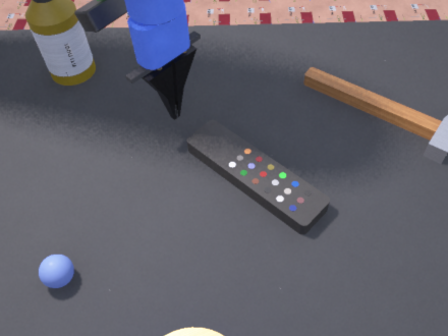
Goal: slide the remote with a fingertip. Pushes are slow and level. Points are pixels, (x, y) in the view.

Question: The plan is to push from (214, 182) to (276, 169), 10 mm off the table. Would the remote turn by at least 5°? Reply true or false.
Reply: false
